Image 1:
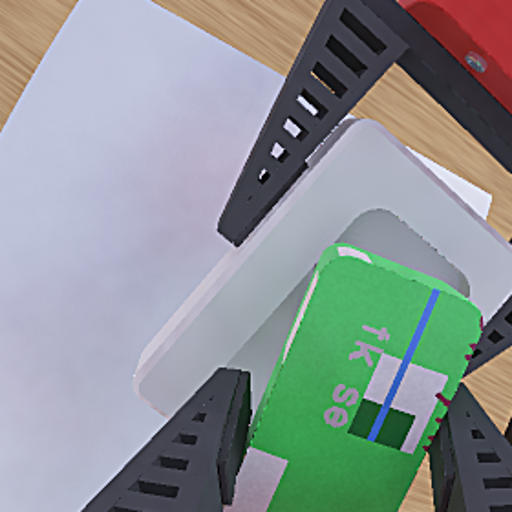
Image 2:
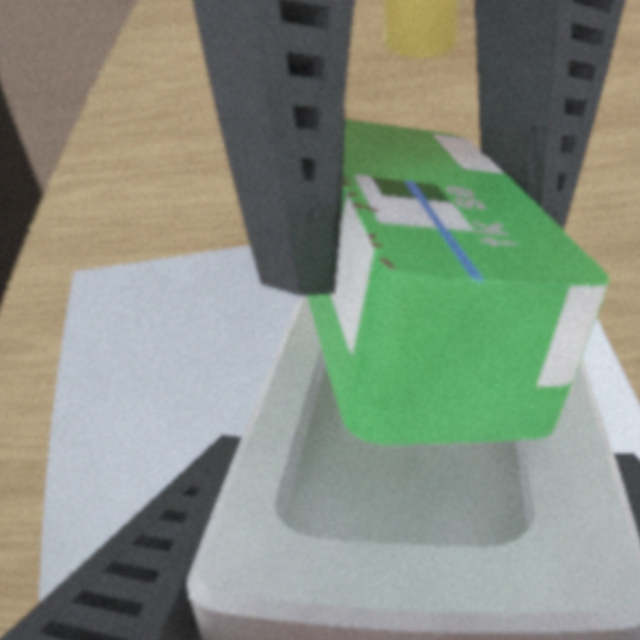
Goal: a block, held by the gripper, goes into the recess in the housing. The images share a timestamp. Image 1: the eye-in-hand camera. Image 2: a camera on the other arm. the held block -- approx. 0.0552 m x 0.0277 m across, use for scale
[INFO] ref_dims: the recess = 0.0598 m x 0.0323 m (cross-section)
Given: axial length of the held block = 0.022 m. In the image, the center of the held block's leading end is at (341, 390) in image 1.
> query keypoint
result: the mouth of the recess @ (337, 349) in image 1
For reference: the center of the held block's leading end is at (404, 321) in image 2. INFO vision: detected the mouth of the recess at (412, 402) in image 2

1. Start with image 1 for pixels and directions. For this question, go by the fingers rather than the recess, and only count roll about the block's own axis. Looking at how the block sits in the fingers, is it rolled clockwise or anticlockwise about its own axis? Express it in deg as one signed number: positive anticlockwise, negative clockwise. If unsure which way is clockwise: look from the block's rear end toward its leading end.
-19

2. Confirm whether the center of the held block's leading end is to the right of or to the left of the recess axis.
Left

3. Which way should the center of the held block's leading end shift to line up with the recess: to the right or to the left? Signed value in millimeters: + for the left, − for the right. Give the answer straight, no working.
-2.4

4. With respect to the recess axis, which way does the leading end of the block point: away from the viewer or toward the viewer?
Away

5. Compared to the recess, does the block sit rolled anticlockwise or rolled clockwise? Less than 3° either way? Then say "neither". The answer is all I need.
Anticlockwise

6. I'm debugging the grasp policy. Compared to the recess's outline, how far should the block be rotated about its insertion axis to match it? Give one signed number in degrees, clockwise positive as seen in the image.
18°

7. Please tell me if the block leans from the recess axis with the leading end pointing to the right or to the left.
Right

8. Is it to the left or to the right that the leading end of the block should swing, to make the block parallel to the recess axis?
Left

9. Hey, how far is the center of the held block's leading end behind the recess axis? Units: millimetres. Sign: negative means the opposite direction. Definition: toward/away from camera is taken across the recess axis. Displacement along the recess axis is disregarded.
3.2
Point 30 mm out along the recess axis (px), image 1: (366, 415)
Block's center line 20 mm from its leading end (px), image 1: (346, 428)
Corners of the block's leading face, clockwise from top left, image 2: (289, 233), (436, 246), (566, 438), (350, 446)
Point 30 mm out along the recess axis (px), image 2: (418, 216)
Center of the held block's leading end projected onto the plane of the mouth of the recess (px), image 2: (402, 388)
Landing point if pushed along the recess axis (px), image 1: (332, 366)
